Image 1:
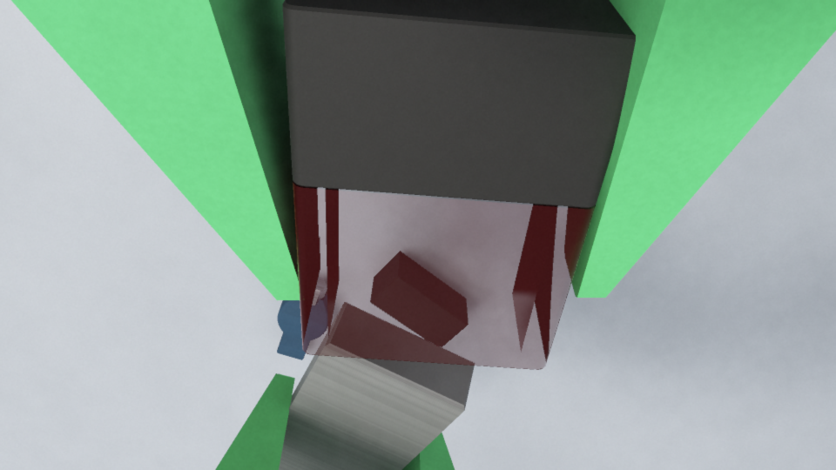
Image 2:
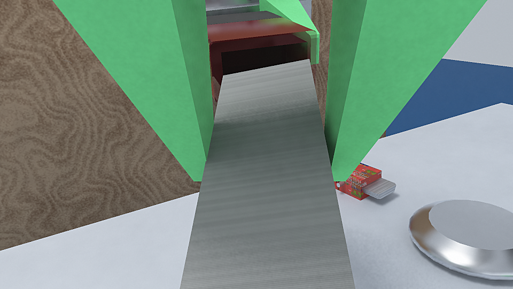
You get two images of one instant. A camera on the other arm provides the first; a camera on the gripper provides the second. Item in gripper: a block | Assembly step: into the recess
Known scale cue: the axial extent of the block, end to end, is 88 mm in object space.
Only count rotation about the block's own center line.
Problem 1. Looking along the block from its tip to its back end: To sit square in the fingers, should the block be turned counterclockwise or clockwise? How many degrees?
counterclockwise, 11°

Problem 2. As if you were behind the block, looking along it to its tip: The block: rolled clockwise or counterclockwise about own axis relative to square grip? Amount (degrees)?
counterclockwise, 11°

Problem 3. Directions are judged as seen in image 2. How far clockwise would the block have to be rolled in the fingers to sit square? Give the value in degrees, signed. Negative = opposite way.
+11

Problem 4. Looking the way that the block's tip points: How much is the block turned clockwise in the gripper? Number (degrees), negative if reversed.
-11
